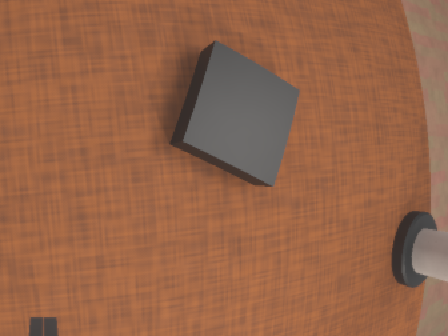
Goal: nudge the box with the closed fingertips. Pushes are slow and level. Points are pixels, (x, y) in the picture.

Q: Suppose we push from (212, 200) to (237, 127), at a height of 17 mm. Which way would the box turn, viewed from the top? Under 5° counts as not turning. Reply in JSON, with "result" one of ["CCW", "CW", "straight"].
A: {"result": "straight"}
